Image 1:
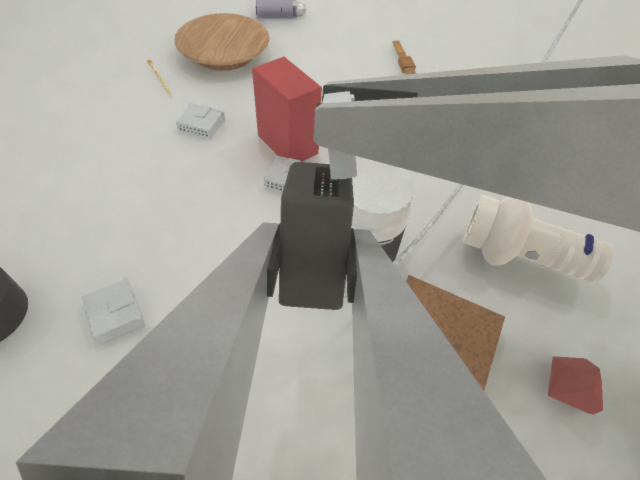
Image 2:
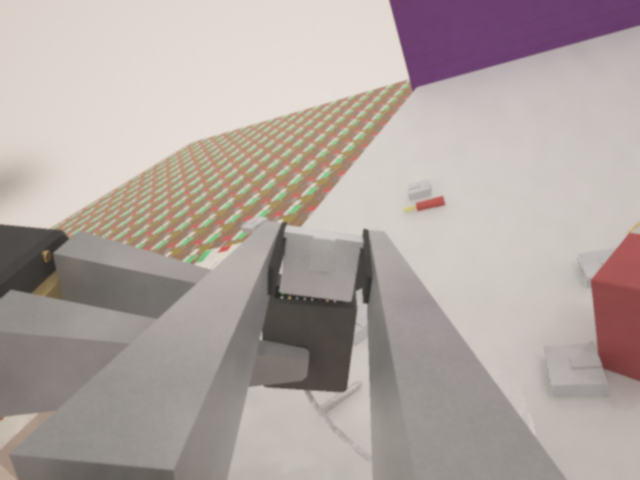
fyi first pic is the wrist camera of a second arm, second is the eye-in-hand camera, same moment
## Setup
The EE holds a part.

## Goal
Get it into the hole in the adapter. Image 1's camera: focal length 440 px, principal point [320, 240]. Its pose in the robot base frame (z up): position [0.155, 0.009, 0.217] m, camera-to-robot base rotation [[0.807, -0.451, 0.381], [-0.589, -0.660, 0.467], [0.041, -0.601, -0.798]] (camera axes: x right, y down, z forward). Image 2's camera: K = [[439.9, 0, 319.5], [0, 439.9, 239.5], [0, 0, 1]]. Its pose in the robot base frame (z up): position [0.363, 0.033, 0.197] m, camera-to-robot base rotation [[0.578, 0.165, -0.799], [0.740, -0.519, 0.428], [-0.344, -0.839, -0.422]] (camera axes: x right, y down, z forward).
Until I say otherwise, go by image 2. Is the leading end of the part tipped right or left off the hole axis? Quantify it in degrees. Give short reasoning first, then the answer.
Leading end at [315, 292]
20 mm back along its center line: [323, 243]
If it were straight, that would be at [319, 246]
The difference has a component of 3.9 px right
At about 2.76 px/mm, that's 3.9 / 2.76 = 1.4 mm
Its tail end leans asin(1.4 / 20) = 4° that way, so its leading end points left
So: left, 4°
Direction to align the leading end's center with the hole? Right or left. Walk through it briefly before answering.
Leading end at [315, 292], hole at [308, 293]
Gap along the axis ≈ 4.4 mm
Pushed straight in, it lands at [314, 302]
Its miss has a component of 6.6 px right
Scale that way ≈ 2.57 px/mm
Offset = 6.6 / 2.57 = 2.6 mm
So: left
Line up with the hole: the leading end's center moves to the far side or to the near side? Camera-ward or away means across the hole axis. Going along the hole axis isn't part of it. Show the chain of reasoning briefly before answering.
Image 2: leading end at [315, 292], hole at [308, 293]
Image 1: leading end at [343, 167], hole at [327, 180]
Let g be the gap along the axis, d the offset away from image 2's camera, and s the offset to the right in image 2
s ≈ 2.6 mm
In image 2 it looks 0.5 mm out along the axis: 0.82 g + 0.57 d - 0.01 s = 0.5
In image 1 it looks 5.5 mm across the axis (right is positive): -1.0 d - 0.01 s = 5.5
Solving: g = 4.5 mm, d = -5.5 mm
So: far side
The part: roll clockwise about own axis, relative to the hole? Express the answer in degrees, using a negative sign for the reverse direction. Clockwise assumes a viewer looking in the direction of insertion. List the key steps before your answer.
Across its leading end, its midline runs from [280, 288] to [350, 297]
Matched to the hole, that would run from [280, 288] to [350, 297]
So it's rolled about 0°
So: 0
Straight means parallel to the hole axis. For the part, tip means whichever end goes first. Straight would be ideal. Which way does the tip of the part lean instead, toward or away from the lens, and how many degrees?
Toward the lens, 11°
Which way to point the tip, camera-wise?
Away from the camera.
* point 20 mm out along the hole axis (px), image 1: [331, 123]
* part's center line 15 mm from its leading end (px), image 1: [339, 124]
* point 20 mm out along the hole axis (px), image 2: [311, 249]
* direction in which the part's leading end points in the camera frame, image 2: [-0.14, 0.95, 0.28]
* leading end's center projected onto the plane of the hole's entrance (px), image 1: [342, 179]
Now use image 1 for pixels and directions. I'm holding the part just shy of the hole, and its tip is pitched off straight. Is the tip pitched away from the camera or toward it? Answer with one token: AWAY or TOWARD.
TOWARD
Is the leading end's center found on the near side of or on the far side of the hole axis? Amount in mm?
far side, 2.7 mm
